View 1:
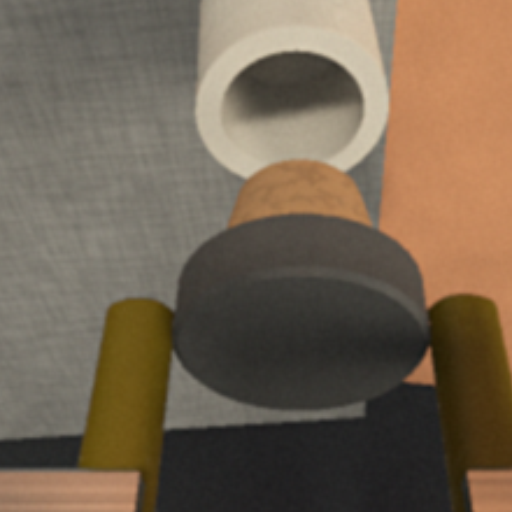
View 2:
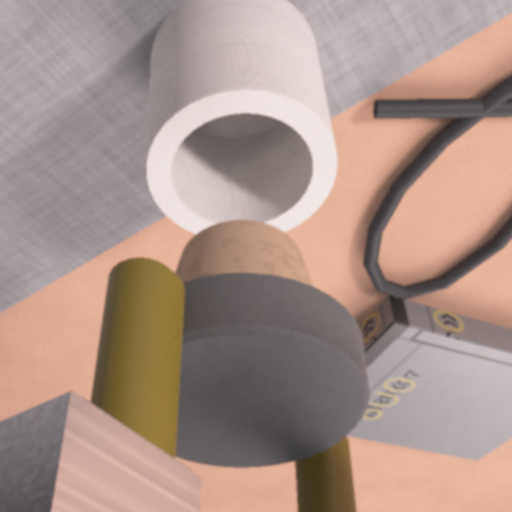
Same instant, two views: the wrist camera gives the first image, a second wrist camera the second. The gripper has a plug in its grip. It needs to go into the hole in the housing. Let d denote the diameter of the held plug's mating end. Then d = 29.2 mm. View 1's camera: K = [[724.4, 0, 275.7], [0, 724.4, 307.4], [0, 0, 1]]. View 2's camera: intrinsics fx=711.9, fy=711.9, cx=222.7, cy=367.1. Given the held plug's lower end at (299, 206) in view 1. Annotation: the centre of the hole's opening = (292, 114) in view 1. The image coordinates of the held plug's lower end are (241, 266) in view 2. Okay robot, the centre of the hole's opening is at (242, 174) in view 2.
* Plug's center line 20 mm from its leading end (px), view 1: (299, 291)
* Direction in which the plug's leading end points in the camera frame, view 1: [0.01, -0.81, 0.59]
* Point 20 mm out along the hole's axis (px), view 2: (247, 244)
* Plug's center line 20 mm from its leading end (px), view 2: (241, 350)
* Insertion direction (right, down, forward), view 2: [-0.04, -0.82, 0.57]
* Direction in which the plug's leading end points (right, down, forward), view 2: [0.01, -0.81, 0.59]
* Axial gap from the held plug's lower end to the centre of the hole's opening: 24.8 mm
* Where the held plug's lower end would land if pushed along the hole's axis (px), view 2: (235, 177)
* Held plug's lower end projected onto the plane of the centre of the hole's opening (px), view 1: (291, 121)
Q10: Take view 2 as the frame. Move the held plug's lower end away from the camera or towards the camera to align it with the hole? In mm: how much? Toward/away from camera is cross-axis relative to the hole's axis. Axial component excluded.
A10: 0.7 mm towards
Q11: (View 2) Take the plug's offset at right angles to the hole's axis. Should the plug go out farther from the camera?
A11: No
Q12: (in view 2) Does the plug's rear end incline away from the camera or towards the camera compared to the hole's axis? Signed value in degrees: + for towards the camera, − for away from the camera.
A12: 2
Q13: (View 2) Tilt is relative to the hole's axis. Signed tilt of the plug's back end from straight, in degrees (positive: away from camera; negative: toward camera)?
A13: -2°
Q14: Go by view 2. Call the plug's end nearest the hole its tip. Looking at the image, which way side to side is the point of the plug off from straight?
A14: Right
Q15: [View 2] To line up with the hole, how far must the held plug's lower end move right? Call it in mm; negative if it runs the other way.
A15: 1.5
